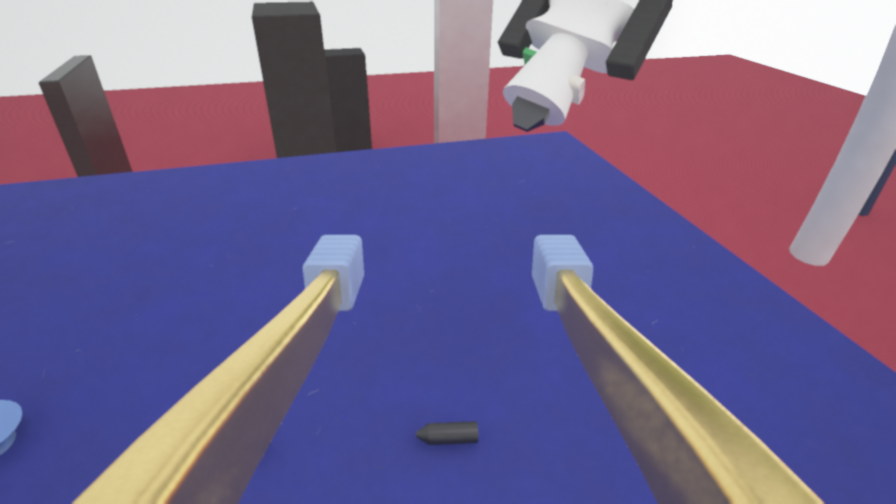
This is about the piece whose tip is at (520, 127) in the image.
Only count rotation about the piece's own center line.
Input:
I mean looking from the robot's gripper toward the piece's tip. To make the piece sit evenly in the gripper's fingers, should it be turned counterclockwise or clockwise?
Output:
Clockwise
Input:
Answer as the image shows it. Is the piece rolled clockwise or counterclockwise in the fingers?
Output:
Clockwise
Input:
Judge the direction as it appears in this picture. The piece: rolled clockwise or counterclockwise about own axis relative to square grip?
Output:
Clockwise
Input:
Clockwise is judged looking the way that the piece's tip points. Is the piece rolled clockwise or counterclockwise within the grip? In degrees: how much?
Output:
12° counterclockwise
